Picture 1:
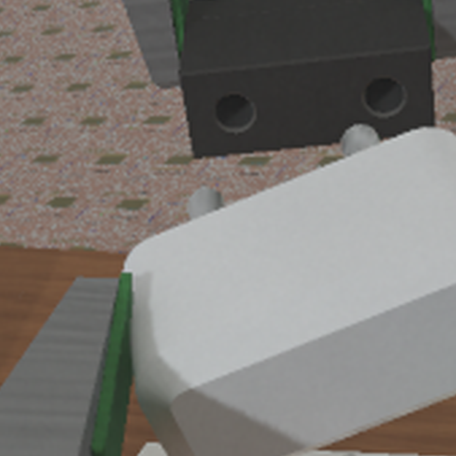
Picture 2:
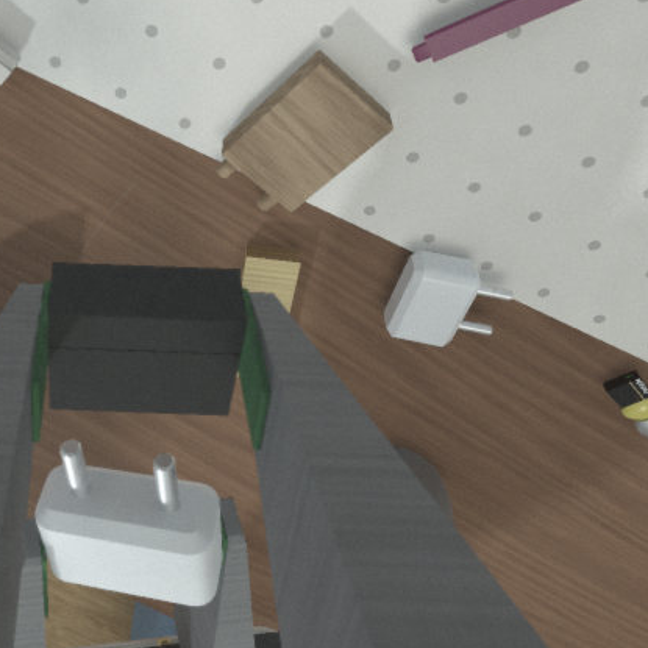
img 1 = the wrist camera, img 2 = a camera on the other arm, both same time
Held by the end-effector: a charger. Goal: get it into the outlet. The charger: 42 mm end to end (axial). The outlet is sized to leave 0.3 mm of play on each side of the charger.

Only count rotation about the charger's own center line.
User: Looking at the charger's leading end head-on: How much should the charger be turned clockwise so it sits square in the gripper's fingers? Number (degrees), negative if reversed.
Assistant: -23
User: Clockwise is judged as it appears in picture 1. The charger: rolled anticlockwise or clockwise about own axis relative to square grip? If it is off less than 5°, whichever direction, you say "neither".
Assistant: anticlockwise
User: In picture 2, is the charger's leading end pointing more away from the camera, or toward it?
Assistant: toward
